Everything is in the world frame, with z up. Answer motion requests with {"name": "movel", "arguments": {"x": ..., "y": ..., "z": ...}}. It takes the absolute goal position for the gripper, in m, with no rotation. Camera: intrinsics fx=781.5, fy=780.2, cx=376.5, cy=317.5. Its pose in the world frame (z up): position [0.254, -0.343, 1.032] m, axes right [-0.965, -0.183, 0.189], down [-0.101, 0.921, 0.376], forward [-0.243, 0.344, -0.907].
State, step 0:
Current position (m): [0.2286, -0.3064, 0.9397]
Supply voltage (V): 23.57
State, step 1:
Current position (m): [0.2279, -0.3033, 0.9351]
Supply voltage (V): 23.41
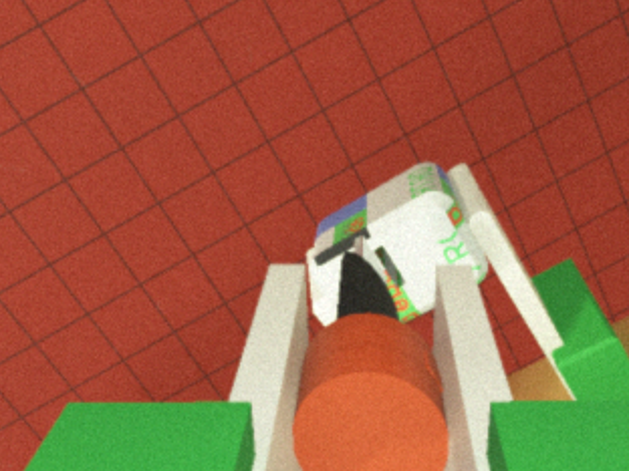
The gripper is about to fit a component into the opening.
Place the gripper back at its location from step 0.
{"name": "movel", "arguments": {"x": 0.2286, "y": -0.3064, "z": 0.9397}}
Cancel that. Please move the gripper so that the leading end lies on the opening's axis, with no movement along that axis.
{"name": "movel", "arguments": {"x": 0.2228, "y": -0.2966, "z": 0.9353}}
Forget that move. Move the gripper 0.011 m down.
{"name": "movel", "arguments": {"x": 0.2279, "y": -0.3033, "z": 0.9241}}
